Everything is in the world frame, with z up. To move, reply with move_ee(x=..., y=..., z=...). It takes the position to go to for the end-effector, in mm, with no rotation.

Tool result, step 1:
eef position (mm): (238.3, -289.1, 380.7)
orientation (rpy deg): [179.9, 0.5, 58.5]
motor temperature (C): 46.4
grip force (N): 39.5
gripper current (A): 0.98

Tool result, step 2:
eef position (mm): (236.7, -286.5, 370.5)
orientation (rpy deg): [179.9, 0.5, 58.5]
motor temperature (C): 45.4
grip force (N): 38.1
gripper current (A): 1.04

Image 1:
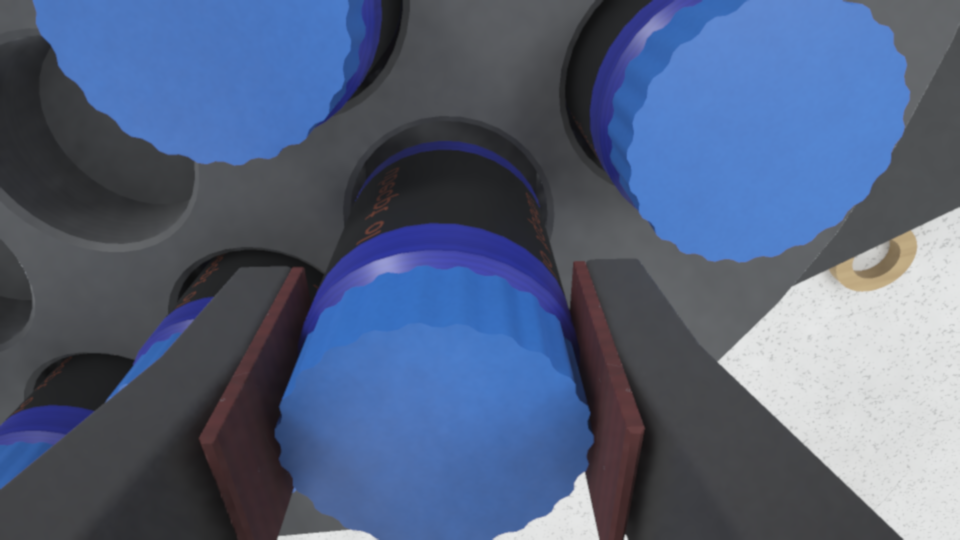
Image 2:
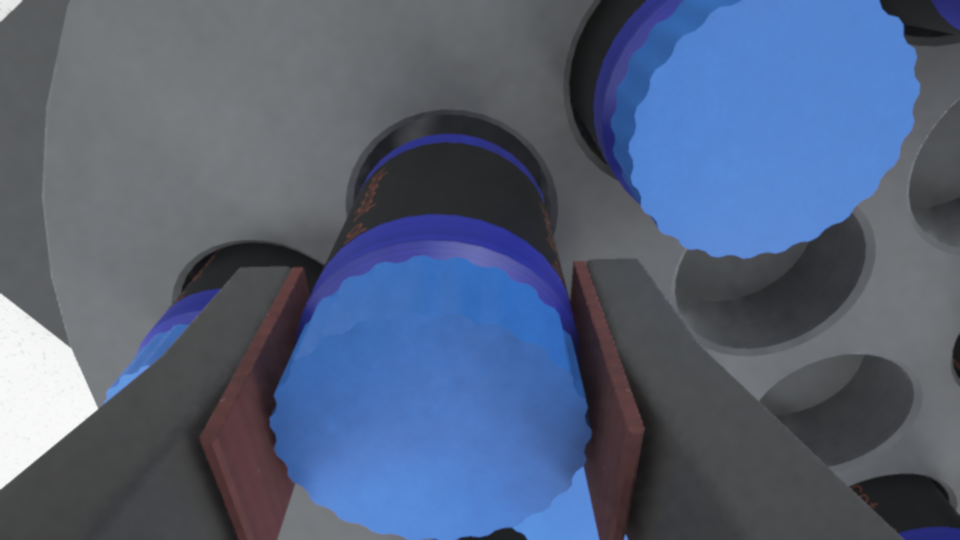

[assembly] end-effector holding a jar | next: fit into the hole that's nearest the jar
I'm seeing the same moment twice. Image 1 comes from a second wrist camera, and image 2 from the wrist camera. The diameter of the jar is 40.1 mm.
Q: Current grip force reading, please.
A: 38.1 N

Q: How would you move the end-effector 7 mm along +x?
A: move_ee(x=243.7, y=-286.5, z=370.5)

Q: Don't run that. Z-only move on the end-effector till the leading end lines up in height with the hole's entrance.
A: move_ee(x=236.7, y=-286.5, z=366.5)

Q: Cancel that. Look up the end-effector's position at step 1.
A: (238.3, -289.1, 380.7)
